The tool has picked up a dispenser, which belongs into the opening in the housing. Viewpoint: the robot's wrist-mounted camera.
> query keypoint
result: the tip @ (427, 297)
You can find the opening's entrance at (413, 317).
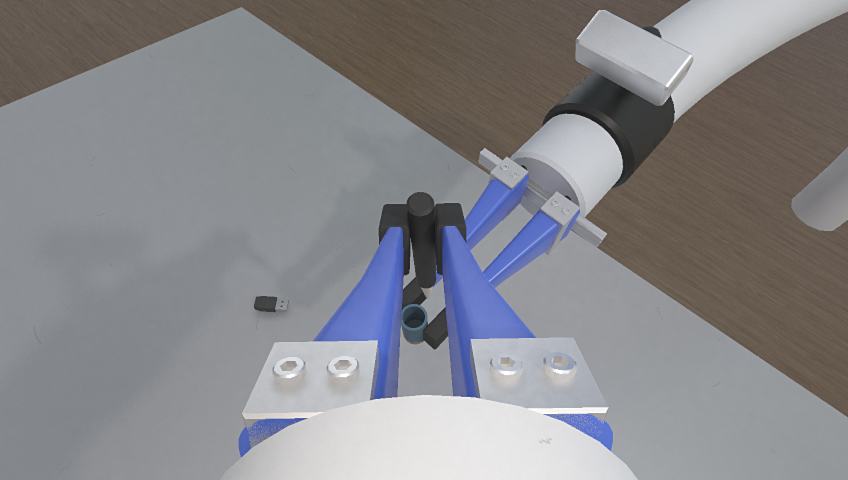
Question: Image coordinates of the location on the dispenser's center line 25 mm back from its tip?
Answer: (426, 279)
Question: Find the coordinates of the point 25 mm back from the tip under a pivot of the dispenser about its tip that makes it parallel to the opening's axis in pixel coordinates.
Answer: (427, 278)
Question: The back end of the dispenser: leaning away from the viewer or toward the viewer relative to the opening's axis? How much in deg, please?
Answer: 1 degree toward
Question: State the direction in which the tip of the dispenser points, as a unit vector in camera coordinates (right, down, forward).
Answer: [0.03, 0.43, 0.90]
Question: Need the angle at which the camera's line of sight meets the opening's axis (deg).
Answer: 17
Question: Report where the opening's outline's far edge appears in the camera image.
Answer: (412, 306)
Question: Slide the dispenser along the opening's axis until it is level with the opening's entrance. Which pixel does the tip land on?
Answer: (428, 312)
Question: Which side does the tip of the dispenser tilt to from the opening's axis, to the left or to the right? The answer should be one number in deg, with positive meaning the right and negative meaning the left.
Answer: 1
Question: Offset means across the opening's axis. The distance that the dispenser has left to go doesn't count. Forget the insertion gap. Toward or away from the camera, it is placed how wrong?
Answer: Too far away from the camera
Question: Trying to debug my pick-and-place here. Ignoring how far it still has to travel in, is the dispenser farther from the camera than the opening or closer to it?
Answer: Farther
